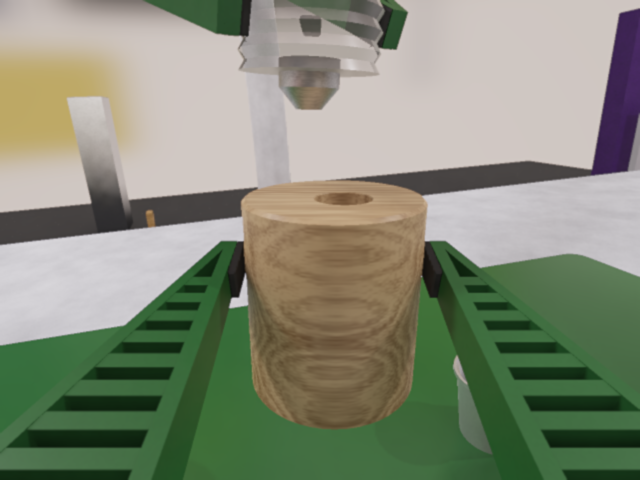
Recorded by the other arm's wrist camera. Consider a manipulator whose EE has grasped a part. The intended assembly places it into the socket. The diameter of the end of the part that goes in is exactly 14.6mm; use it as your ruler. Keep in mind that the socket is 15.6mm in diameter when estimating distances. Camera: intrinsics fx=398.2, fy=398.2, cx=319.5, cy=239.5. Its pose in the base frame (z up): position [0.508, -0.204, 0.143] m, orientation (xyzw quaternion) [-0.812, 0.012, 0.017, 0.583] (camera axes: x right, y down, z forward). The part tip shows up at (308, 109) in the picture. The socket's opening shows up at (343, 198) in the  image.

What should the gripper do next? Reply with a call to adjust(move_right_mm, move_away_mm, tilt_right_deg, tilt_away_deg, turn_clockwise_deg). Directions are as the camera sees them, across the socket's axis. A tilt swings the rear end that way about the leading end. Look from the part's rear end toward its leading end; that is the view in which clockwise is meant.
adjust(8.9, 2.9, -2, 1, 0)

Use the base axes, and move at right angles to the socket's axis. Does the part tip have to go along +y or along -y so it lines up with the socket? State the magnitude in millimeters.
+y, 3 mm

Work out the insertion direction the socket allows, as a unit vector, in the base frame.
[-0.04, 0.00, -1.00]

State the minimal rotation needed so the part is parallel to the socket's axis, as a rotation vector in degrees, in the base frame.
[-1, -2, 0]

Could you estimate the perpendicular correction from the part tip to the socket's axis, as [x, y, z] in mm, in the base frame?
[9.0, 2.7, -0.4]
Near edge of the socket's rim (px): (344, 205)
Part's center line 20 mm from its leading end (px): (310, 16)
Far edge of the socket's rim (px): (342, 192)
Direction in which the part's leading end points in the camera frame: [-0.03, 0.94, 0.33]
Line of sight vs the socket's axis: 77°
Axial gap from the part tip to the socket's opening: 23 mm
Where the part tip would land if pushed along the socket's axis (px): (309, 200)
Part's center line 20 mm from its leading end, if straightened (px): (307, 17)
